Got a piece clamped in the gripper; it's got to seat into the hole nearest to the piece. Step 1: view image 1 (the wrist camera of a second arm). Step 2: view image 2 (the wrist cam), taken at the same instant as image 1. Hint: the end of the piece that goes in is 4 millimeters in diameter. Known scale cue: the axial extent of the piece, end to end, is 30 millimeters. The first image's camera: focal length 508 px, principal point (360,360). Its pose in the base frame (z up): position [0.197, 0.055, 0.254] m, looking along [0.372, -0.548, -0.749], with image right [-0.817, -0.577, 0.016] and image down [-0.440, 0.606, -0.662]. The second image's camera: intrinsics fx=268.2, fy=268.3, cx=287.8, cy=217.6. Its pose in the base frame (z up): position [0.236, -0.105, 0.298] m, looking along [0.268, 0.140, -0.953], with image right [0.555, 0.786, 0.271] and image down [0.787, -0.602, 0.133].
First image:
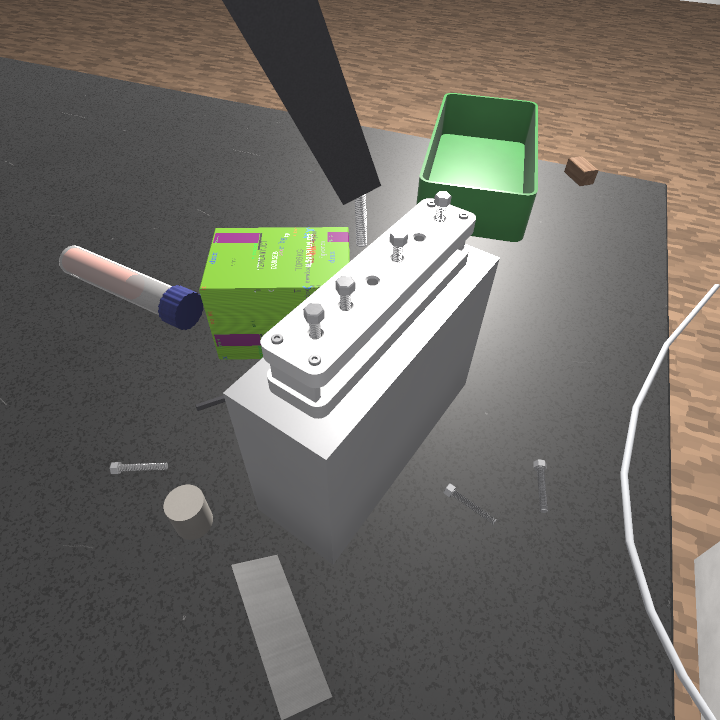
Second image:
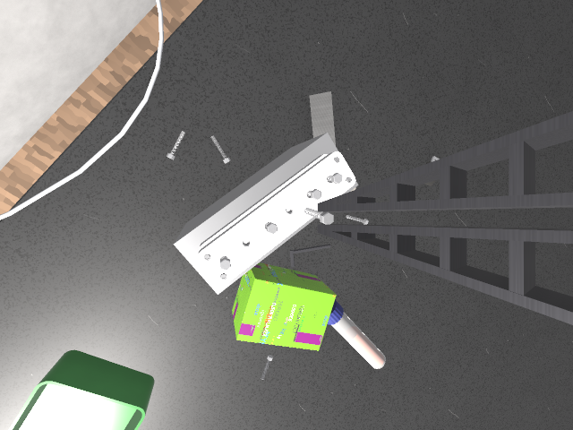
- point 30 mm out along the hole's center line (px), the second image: (304,215)
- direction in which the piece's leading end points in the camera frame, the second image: [-0.30, -0.17, 0.94]
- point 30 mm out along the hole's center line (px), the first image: (375,213)

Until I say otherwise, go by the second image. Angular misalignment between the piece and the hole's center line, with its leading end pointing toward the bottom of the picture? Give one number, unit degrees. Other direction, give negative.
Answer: -1
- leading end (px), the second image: (307,210)

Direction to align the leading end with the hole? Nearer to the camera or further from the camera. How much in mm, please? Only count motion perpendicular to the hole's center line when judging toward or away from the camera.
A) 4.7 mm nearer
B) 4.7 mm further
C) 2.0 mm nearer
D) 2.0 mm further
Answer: A
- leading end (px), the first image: (361,244)
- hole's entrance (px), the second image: (290,209)
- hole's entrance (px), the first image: (372,280)
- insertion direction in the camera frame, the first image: [-0.02, 0.66, 0.75]
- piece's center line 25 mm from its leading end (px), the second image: (324,217)

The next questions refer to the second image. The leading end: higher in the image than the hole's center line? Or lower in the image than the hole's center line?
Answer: higher
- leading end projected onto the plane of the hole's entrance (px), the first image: (360,285)
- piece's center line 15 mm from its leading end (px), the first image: (360,206)

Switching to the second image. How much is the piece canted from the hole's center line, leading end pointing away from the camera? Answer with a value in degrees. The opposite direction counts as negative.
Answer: -2

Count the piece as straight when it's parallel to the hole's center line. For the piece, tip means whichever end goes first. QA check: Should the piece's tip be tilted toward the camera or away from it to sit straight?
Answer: The tip should be tilted 2° away from the camera.
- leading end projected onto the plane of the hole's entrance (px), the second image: (297,207)

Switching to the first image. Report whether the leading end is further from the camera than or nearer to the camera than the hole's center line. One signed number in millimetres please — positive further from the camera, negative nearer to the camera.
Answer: -3.0

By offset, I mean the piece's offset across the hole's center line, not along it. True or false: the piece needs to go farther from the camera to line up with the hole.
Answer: True

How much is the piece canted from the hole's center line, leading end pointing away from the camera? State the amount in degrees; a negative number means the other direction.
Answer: -1
